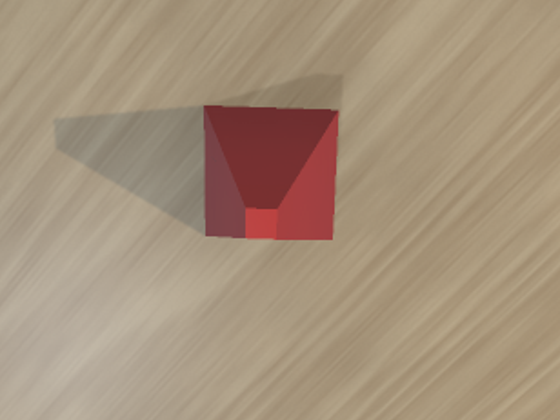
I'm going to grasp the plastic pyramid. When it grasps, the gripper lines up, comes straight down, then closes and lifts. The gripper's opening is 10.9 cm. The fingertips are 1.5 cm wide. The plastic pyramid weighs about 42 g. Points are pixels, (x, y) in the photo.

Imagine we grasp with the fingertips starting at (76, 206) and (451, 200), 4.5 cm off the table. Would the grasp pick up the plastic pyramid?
Yes.
